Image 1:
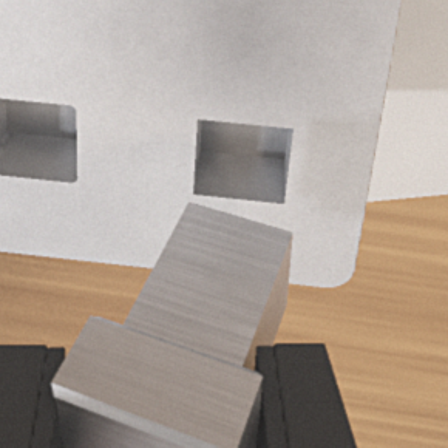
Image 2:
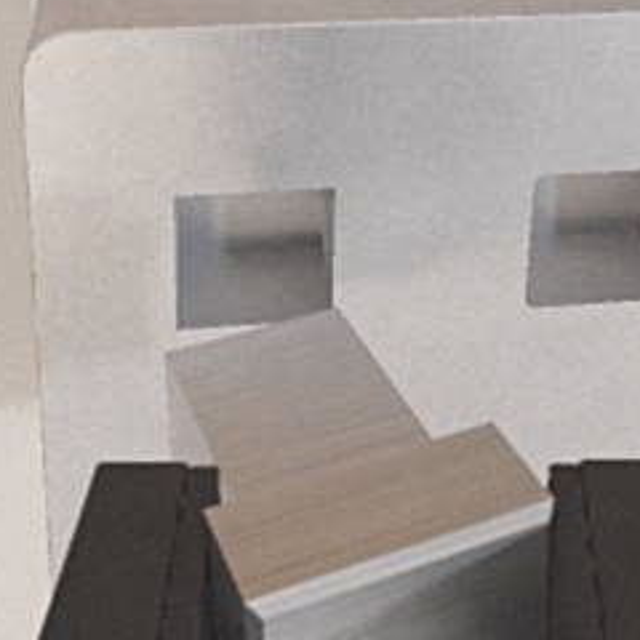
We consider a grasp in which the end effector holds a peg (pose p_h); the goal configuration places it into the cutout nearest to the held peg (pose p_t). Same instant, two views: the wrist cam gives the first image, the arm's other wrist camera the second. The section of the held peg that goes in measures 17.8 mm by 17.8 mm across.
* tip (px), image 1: (239, 251)
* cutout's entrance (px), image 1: (241, 162)
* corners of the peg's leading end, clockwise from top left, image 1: (193, 203), (290, 231), (284, 299), (193, 270)
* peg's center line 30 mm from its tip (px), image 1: (169, 412)
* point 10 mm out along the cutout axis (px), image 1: (238, 196)
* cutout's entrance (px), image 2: (255, 259)
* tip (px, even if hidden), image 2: (255, 405)
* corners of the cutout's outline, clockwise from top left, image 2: (173, 196), (335, 187), (332, 319), (176, 330)
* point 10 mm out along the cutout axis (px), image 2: (258, 315)
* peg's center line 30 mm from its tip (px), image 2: (367, 610)
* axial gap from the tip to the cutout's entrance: 24 mm
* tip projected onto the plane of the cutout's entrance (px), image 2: (247, 260)
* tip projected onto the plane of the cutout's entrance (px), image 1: (246, 163)
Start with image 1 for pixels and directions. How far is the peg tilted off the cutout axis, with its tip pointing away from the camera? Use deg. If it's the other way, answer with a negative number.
-7
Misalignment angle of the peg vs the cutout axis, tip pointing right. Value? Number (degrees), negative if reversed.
15
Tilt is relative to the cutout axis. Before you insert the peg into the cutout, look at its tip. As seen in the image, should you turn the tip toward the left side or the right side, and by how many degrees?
The left side, 15 degrees
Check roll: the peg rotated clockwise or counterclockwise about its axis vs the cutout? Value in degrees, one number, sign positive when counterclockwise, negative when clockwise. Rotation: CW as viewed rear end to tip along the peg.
1
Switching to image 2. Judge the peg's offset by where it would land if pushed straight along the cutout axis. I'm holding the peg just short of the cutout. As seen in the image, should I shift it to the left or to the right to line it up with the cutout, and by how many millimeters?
To the right, 1 mm
